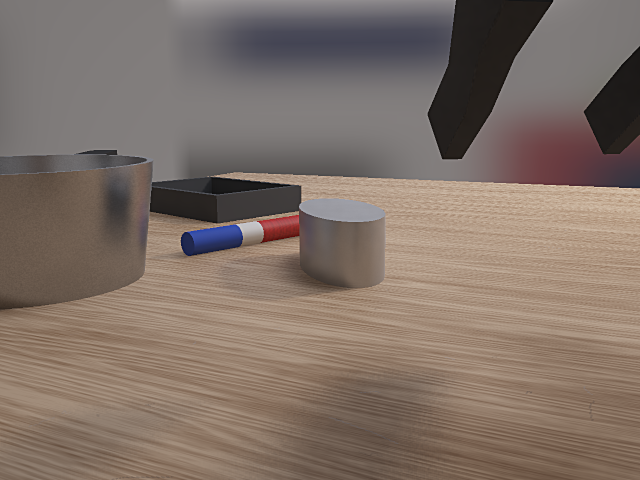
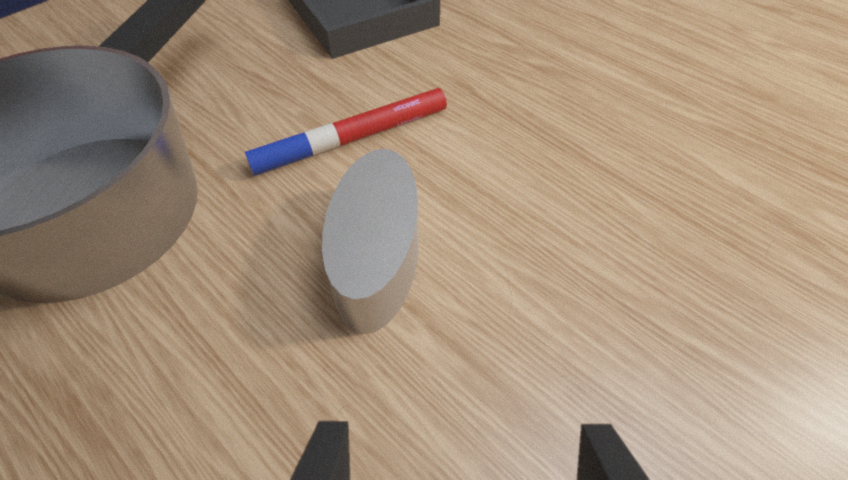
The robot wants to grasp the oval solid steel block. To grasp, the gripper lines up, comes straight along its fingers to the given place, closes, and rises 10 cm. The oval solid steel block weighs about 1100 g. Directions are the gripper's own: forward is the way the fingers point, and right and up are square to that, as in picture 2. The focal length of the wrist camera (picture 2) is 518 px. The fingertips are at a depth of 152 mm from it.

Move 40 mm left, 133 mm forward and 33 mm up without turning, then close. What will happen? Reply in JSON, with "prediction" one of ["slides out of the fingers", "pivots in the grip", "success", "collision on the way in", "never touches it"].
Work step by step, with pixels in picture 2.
Open fingertips: (311, 240) and (437, 241)
Their height above the table: 24 mm
Way in: clear.
The fingers overlap it by 33 mm from their tips.
Width at the pads: 47 mm
Once gripped, the pads press on it head-on.
Weight: about 1100 g
Center of mass: (374, 236)
The pads can hold that.
Answer: {"prediction": "success"}

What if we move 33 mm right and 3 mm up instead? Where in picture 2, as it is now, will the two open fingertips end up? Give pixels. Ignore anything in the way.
(461, 450) and (691, 453)

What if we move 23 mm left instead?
(271, 455) and (498, 458)

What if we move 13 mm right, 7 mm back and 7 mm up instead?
(392, 451) and (635, 453)

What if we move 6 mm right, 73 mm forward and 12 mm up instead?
(390, 322) and (547, 323)
